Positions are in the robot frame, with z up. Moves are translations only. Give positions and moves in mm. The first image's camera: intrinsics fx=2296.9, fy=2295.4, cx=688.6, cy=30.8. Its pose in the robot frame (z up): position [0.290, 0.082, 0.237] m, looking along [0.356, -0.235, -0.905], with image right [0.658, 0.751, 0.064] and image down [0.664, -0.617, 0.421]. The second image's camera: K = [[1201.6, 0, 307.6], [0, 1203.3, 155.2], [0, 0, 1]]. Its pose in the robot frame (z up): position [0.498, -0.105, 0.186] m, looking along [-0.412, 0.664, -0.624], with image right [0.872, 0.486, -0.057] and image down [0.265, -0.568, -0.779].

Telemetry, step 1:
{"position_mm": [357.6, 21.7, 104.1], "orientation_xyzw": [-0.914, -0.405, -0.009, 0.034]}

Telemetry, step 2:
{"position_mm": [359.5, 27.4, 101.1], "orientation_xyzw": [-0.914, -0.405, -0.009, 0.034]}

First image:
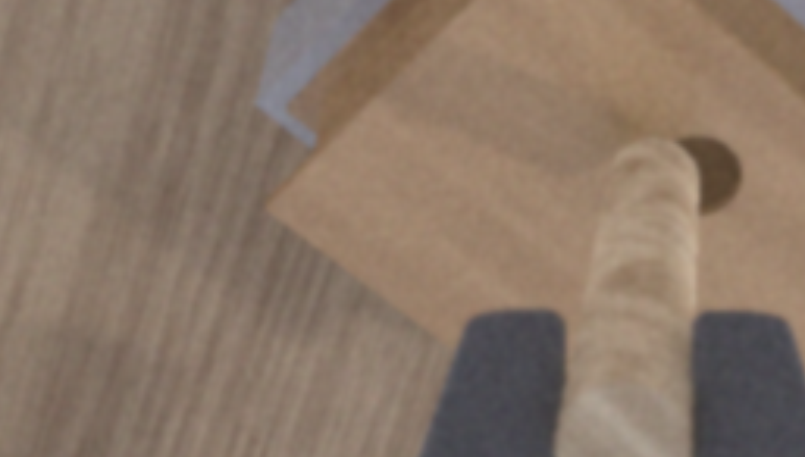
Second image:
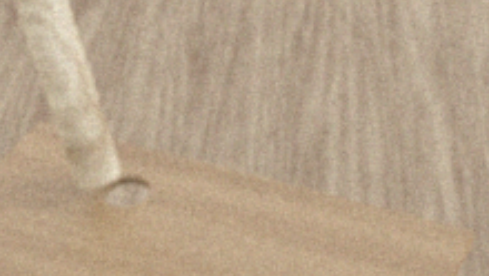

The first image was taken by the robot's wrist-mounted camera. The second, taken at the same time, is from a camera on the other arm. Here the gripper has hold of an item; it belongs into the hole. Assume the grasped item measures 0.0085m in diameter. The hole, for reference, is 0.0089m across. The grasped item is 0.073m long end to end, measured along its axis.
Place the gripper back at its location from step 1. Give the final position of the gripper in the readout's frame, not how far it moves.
[357.6, 21.7, 104.1]
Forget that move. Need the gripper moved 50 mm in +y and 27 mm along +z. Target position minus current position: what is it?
[0.0, 50.0, 27.0]
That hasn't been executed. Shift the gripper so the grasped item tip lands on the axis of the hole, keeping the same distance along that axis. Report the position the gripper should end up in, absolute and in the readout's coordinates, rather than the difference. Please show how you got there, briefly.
Now at [359.5, 27.4, 101.1]
Move by [4.0, 2.2, 0.0]
x: 359.5 + 4.0 = 363.5
y: 27.4 + 2.2 = 29.6
z: 101.1 + 0.0 = 101.1
Answer: [363.5, 29.6, 101.1]
